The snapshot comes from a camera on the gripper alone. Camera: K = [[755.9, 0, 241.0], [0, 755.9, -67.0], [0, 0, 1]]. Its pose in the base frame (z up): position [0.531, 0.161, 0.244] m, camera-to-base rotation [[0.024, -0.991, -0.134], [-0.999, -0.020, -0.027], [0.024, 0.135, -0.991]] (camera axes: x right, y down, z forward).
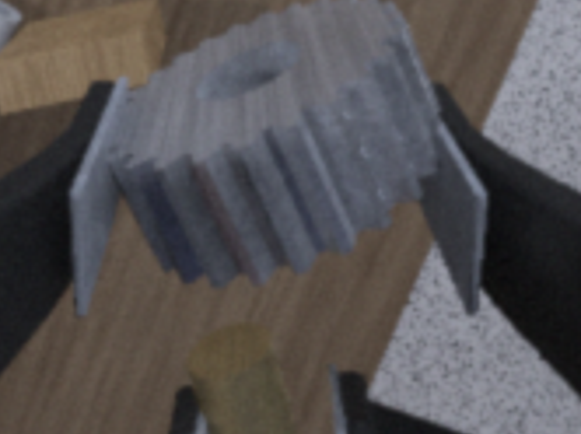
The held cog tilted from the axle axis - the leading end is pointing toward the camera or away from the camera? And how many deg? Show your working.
If it were straight, the held cog would be seen about 70° from end-on
It's seen about 62° from end-on
Its back end leans 70 - 62 = 8° toward the camera, so its leading end points away from the camera
Answer: Away, 8°

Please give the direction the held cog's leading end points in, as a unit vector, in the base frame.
[-0.91, -0.42, -0.04]

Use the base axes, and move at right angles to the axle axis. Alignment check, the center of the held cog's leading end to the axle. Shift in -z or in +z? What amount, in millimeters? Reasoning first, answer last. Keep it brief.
Move right ≈ -16.5 mm, along [0.28, -0.95, -0.10]
Move away from the camera ≈ -0.3 mm, along [-0.12, 0.07, -0.99]
z: -16.5 × -0.1 + -0.3 × -0.99 = 1.9 mm
Answer: +z, 1.9 mm

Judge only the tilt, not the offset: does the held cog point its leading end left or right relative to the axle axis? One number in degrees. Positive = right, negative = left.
9

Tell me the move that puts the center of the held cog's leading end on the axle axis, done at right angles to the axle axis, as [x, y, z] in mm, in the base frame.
[-4.6, 15.8, 2.0]

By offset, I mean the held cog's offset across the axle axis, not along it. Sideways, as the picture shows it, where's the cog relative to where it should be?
Too far right

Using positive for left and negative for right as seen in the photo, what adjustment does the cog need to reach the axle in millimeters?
+16.5 mm
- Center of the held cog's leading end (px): (294, 172)
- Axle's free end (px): (228, 349)
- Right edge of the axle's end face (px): (270, 335)
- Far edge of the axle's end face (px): (225, 325)
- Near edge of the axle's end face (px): (232, 375)
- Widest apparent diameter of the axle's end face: 89 px
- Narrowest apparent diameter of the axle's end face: 49 px
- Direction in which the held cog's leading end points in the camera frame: [0.40, 0.90, 0.18]
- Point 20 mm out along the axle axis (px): (192, 222)
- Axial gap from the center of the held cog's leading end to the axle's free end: 22.4 mm
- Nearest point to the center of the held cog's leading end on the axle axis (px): (188, 206)
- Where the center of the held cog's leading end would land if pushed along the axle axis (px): (333, 312)
